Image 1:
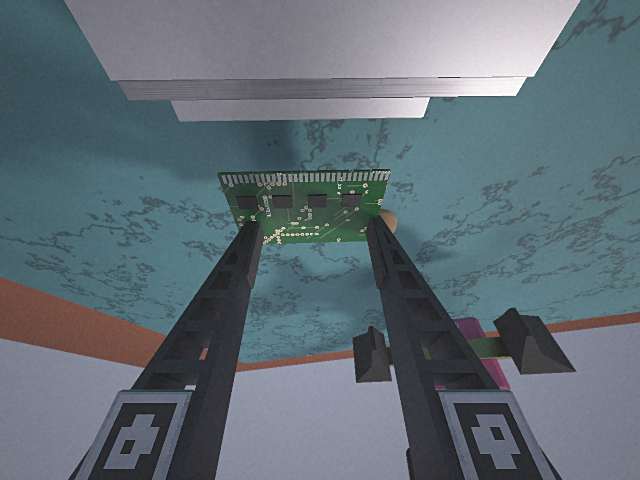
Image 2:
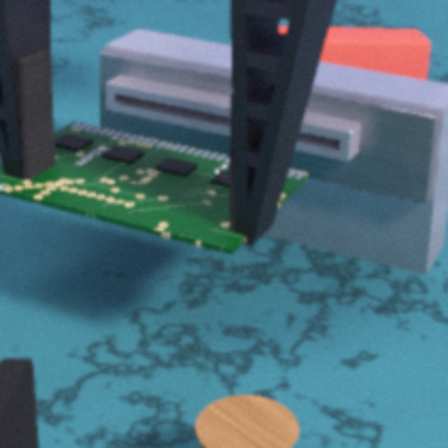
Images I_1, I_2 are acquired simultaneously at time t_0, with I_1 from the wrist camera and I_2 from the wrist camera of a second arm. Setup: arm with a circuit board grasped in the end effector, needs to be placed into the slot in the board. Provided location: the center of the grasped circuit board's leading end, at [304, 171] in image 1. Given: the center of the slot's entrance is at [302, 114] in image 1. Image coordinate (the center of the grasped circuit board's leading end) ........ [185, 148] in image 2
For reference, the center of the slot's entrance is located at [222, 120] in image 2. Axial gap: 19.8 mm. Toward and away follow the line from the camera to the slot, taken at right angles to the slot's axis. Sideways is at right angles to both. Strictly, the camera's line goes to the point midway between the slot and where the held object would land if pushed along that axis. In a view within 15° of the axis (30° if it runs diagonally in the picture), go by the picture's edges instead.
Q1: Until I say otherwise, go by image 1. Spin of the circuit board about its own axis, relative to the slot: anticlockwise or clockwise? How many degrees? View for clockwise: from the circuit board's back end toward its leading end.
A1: 0 degrees
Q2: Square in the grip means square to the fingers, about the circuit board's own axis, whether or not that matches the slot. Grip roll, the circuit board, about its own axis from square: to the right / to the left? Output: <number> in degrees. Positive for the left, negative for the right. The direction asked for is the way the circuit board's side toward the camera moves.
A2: -2
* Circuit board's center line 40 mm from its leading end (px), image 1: [307, 241]
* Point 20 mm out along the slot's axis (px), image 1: [305, 172]
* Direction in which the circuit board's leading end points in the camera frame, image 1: [0.00, -0.67, -0.74]
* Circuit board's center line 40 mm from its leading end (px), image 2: [95, 214]
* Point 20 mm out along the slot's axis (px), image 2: [185, 147]
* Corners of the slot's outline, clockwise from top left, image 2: [114, 93], [340, 140], [339, 150], [114, 102]
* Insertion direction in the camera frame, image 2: [0.41, -0.28, 0.87]
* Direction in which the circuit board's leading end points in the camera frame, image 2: [0.41, -0.28, 0.87]
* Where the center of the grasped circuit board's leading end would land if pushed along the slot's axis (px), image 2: [221, 122]
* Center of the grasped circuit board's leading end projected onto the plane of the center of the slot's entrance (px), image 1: [302, 114]
